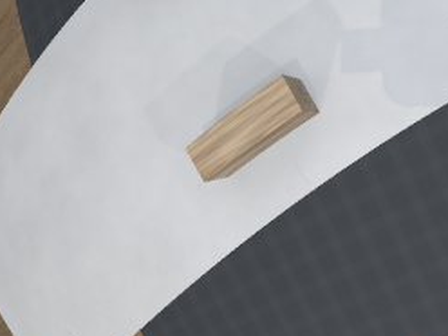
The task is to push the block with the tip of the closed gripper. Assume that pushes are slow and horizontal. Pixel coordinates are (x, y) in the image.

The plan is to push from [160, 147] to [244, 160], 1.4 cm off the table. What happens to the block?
It slides, and turns counterclockwise by about 25° (seen from above).
